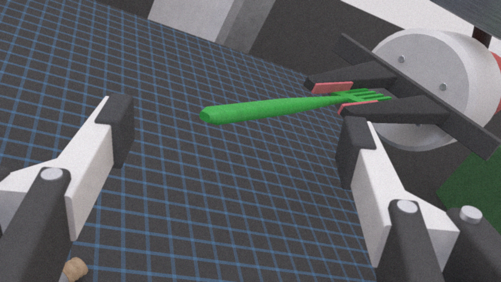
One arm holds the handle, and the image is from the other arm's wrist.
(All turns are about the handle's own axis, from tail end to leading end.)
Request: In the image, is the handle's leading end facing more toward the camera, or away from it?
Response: Toward

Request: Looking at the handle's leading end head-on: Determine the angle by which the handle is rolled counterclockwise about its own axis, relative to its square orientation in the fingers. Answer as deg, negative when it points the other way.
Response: 16

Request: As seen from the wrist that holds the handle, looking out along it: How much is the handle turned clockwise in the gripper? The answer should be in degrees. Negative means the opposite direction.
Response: 16

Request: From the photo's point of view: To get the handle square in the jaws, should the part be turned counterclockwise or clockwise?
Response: Clockwise
